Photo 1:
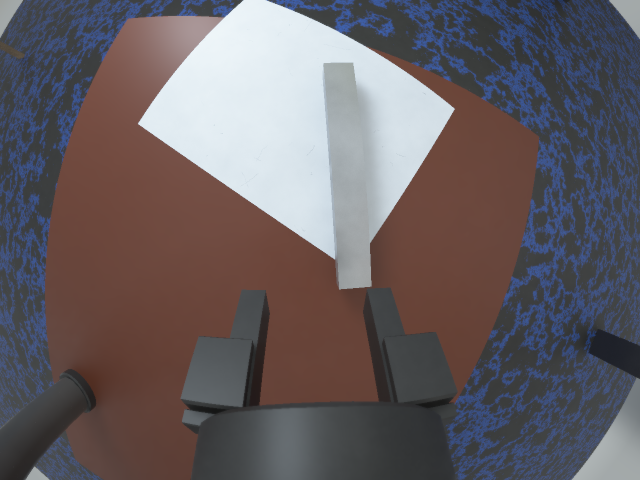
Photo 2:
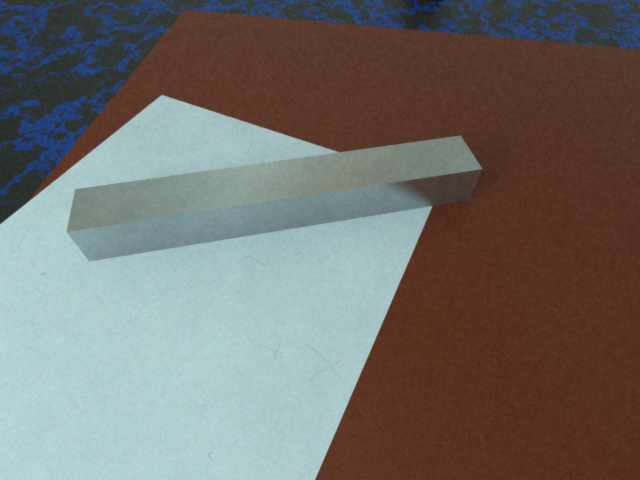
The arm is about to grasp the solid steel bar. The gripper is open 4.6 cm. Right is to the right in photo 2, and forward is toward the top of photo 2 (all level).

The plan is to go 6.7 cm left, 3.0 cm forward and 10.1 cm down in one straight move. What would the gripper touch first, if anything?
Nothing
